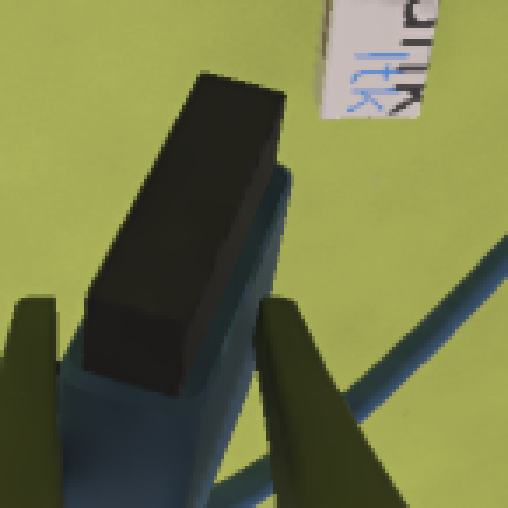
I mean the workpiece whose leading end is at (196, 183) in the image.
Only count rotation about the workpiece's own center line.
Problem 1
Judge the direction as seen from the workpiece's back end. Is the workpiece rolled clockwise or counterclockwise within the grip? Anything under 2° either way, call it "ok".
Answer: counterclockwise
